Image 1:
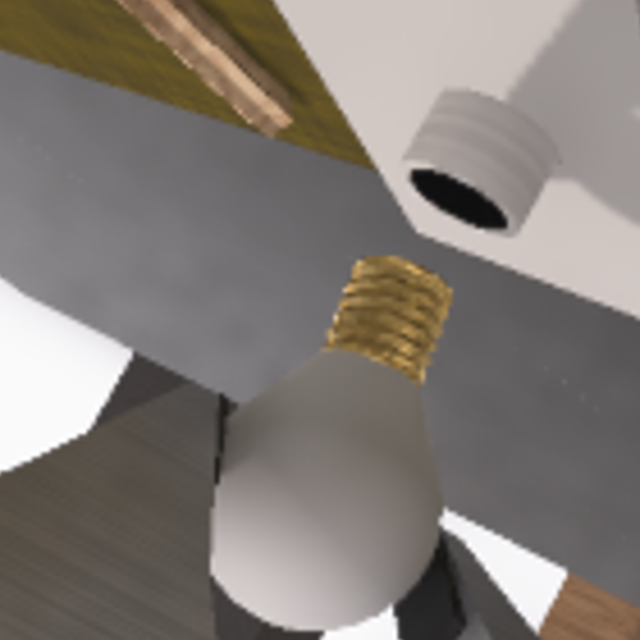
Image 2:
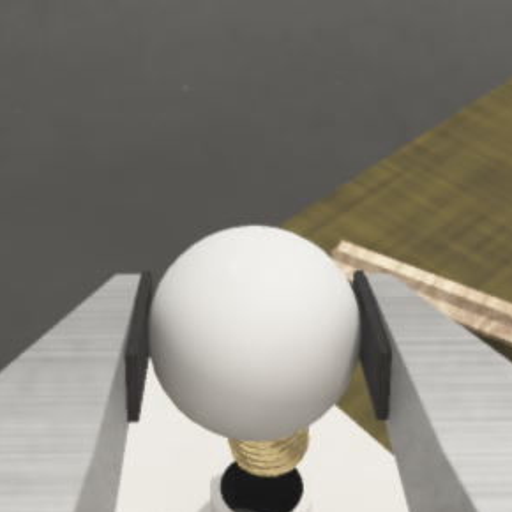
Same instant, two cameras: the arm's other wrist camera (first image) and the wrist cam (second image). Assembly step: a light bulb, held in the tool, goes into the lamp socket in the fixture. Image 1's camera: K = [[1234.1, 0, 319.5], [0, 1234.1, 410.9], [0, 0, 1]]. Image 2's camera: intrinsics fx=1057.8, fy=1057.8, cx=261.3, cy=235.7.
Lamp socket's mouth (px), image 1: (457,200)
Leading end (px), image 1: (405,280)
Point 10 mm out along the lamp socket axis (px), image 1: (421,265)
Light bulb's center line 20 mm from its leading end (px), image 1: (351,417)
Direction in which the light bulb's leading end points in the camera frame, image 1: [0.36, -0.89, 0.27]
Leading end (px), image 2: (269,440)
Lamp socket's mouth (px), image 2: (261,486)
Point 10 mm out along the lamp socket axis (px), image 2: (262,450)
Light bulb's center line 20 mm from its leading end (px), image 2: (260,377)
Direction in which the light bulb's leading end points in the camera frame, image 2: [0.07, 0.64, 0.77]
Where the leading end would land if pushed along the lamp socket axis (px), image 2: (267,487)
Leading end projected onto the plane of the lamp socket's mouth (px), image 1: (452,196)

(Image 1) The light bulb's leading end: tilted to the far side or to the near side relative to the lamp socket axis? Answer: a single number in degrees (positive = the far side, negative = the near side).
9

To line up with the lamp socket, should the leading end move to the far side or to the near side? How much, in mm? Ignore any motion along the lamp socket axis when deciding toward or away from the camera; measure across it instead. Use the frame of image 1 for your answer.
1 mm to the far side

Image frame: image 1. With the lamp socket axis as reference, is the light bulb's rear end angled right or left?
Right

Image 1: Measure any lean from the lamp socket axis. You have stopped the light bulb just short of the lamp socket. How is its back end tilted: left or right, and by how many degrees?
Right, 7°

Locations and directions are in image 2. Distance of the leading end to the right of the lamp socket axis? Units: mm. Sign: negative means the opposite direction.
1
